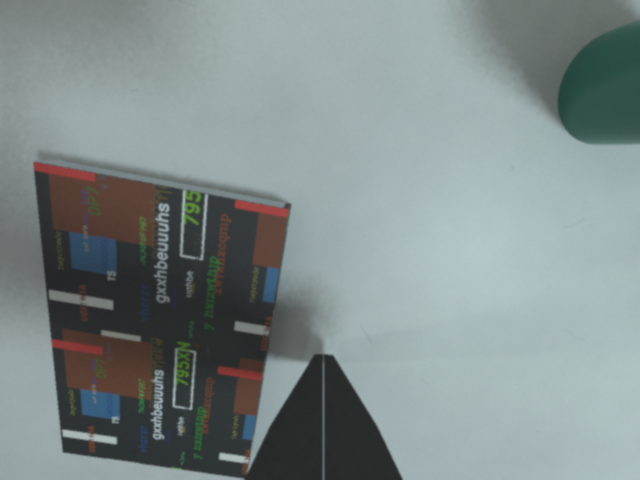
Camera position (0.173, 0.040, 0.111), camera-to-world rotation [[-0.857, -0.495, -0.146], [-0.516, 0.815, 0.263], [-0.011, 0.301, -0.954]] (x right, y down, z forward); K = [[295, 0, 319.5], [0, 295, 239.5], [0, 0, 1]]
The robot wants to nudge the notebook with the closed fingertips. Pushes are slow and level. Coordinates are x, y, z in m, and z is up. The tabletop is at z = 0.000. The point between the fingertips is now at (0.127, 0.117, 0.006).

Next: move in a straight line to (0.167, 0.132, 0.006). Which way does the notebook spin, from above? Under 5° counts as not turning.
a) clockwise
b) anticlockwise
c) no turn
c

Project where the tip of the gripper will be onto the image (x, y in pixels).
(224, 347)

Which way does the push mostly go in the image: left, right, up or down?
left

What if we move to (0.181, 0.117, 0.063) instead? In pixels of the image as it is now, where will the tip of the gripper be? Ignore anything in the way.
(112, 438)
